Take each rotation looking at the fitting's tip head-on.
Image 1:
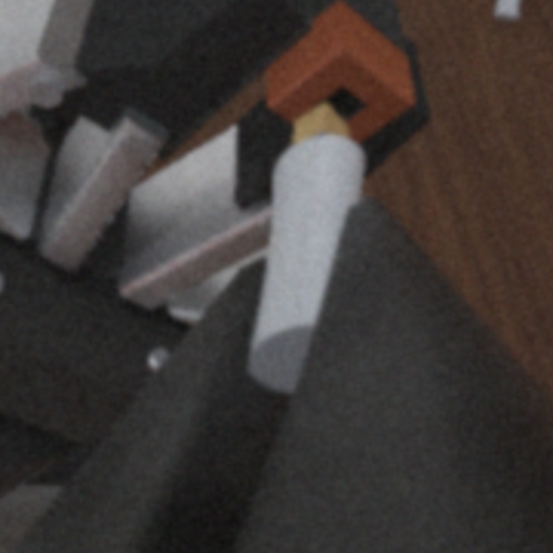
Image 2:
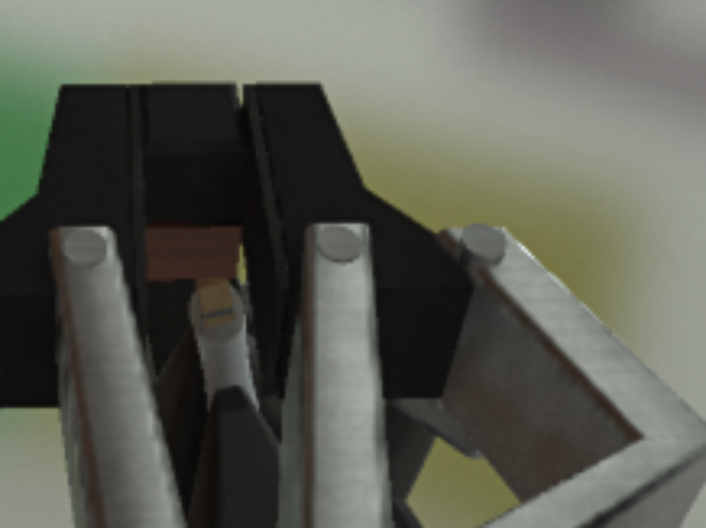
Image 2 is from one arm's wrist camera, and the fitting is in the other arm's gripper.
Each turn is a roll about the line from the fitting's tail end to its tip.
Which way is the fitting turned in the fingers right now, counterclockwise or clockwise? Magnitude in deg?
0.0 degrees
